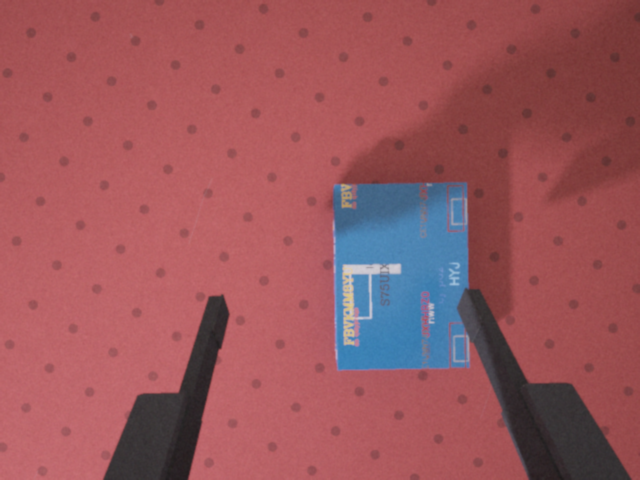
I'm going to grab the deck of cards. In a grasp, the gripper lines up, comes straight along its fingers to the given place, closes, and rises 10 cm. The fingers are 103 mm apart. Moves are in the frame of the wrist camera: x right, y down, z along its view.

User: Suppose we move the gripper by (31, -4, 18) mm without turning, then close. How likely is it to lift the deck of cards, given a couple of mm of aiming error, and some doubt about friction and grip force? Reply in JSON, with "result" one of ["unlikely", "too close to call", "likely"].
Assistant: {"result": "too close to call"}

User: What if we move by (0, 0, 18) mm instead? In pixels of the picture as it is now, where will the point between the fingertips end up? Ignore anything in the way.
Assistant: (341, 294)

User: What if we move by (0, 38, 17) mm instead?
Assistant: (341, 372)

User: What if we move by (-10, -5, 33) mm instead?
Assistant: (320, 280)
